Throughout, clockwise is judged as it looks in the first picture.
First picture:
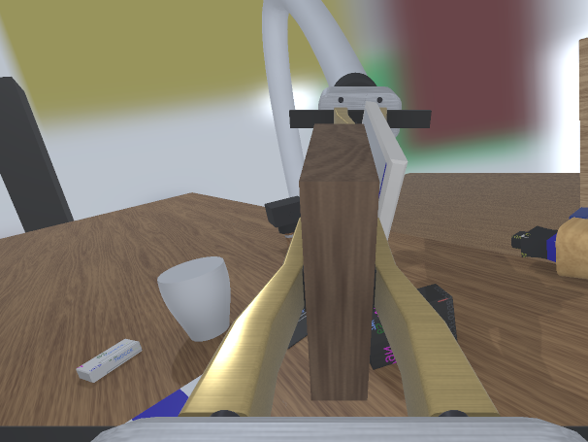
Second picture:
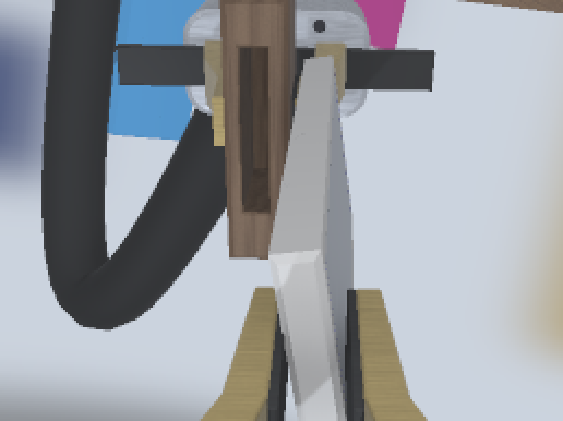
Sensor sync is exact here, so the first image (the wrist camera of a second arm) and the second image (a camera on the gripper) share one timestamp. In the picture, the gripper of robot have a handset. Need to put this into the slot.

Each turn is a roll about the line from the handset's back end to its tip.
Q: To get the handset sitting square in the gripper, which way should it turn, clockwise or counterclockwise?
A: counterclockwise

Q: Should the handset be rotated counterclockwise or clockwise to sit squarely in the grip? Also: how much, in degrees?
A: 8° counterclockwise
